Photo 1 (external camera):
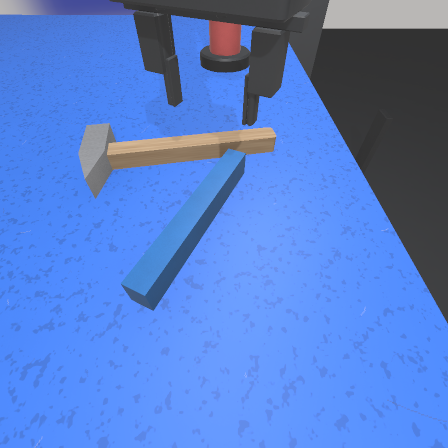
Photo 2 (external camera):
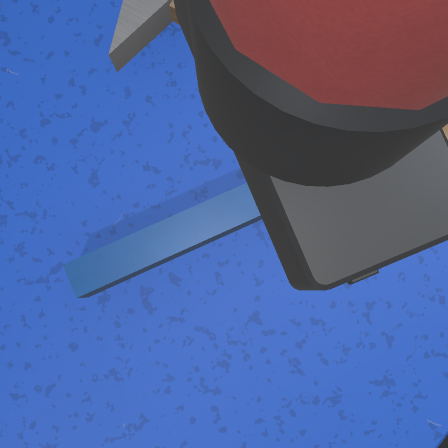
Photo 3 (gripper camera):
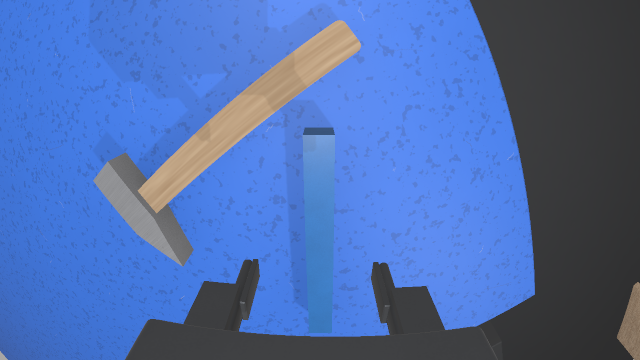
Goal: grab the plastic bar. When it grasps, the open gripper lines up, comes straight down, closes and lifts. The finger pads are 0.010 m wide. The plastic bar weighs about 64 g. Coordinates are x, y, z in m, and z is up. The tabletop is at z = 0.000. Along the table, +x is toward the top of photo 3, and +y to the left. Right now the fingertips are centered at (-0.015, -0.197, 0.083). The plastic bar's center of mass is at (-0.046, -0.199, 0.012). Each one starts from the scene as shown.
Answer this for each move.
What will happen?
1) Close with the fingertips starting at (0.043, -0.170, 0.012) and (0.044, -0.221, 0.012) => A finger hits the hammer on the way in.
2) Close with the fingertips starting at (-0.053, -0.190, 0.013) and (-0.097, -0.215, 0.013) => A finger hits the plastic bar on the way in.
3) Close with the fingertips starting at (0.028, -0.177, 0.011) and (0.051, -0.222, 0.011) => A finger catches its edge, and pushes it aside.
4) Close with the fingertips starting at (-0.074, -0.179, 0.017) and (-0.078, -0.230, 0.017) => It's held firmly, and lifts cleanly.
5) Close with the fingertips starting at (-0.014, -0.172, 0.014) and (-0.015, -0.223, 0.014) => It's held firmly, and lifts cleanly.
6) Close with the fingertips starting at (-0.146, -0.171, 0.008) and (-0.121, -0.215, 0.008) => A finger catches its edge, and pushes it aside.
